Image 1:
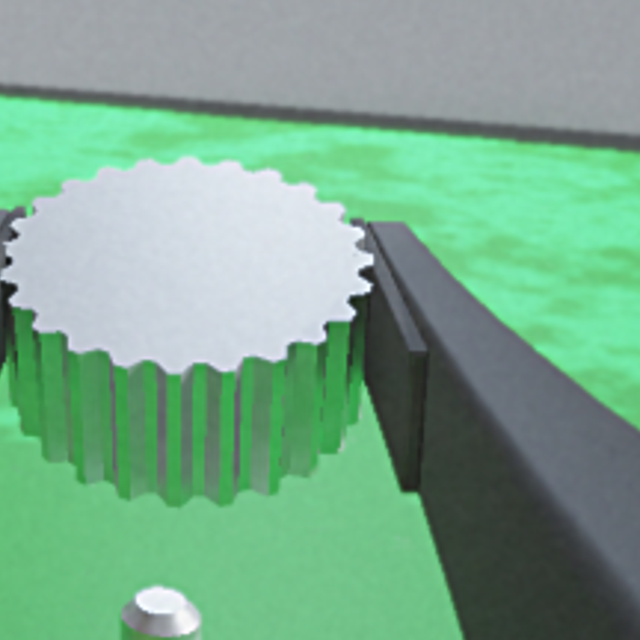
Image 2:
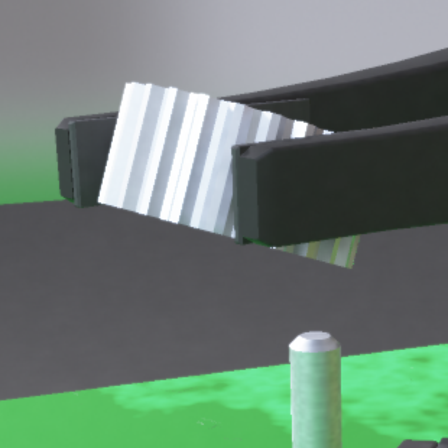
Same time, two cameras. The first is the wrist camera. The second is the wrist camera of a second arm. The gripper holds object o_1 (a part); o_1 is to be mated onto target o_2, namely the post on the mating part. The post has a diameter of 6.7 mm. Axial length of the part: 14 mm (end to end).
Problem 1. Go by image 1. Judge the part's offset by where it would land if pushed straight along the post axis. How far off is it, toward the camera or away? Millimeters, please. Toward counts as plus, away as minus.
-12.8 mm
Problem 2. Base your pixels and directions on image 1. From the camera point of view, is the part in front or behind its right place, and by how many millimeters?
Behind, 12.8 mm
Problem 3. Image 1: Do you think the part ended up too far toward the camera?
No
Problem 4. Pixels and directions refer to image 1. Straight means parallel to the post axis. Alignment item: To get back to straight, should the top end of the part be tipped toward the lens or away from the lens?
The top end should be tipped 20° away from the lens.
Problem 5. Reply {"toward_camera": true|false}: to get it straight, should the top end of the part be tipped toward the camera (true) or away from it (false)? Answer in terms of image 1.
{"toward_camera": false}
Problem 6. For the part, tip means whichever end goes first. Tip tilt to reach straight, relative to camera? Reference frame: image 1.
20° toward the camera.
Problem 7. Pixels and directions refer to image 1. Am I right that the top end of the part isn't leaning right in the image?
Yes
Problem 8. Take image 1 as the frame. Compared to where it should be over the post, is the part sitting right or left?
right
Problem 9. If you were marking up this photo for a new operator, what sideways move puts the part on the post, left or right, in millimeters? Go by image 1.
Left, 1.3 mm
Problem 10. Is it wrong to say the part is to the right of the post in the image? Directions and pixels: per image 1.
No
